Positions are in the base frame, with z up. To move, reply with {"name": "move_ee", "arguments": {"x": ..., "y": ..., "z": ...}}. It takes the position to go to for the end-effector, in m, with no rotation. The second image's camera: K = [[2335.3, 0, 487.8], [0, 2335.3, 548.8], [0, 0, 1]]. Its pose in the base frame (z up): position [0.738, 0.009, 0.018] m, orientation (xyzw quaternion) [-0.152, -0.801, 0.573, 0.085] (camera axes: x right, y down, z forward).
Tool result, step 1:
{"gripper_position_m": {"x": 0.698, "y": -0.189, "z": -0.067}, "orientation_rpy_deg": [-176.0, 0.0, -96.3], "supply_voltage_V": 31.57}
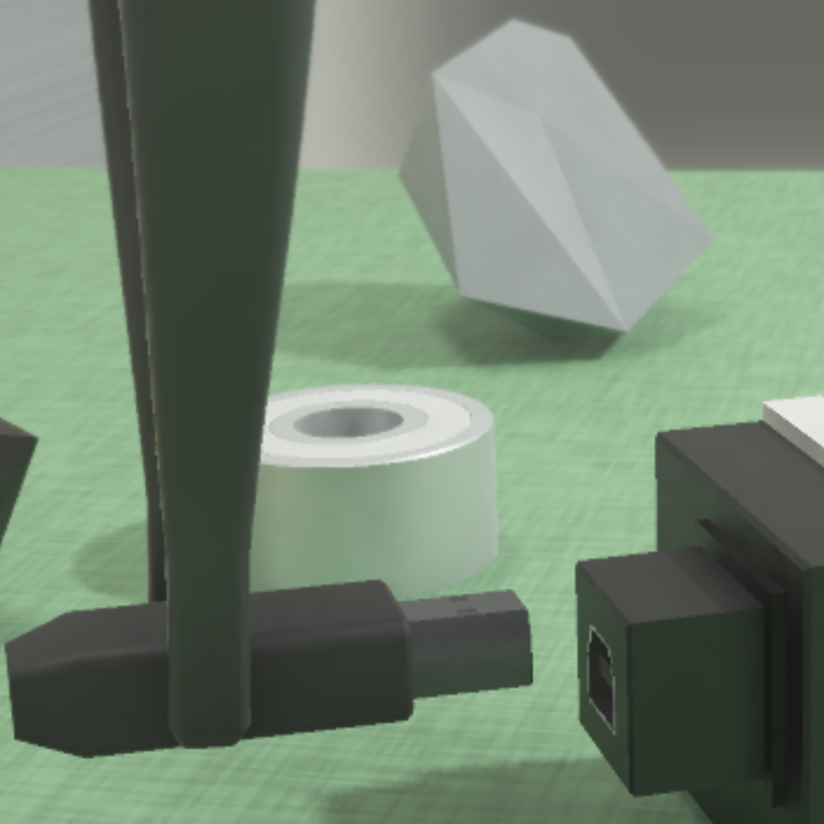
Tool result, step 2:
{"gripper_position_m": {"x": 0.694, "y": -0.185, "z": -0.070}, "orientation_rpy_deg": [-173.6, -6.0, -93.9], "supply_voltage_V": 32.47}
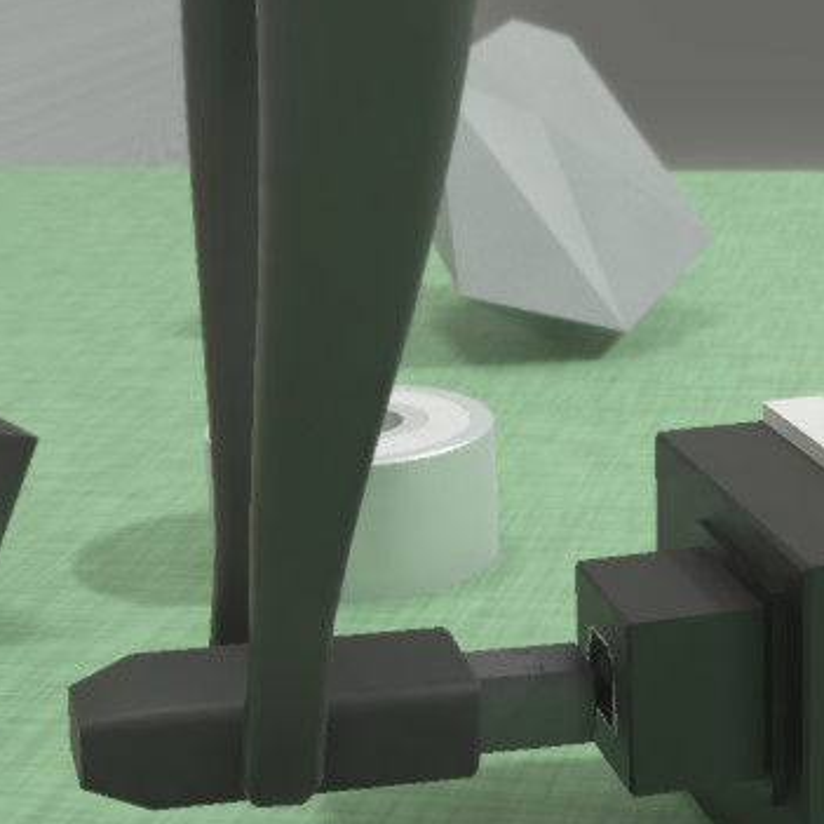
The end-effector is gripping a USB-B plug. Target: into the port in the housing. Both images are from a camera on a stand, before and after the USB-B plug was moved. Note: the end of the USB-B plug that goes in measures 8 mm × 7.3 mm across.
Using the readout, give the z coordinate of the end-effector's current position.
-0.070 m
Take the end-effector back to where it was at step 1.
{"name": "move_ee", "arguments": {"x": 0.698, "y": -0.189, "z": -0.067}}
